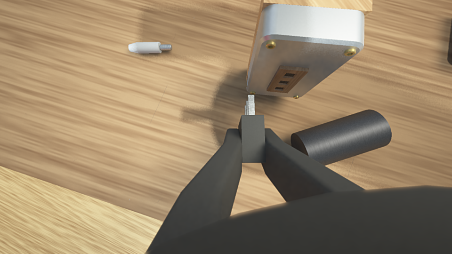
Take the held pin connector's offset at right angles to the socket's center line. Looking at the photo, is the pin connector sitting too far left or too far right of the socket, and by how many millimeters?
Too far left, 21.8 mm
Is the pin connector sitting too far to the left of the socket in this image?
Yes
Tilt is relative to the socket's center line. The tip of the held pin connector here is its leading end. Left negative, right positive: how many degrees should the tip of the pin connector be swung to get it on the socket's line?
7°
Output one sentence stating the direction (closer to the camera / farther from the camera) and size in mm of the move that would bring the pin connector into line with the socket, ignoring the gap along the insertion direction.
Move it 4.5 mm closer to the camera.
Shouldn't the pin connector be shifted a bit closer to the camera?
Yes
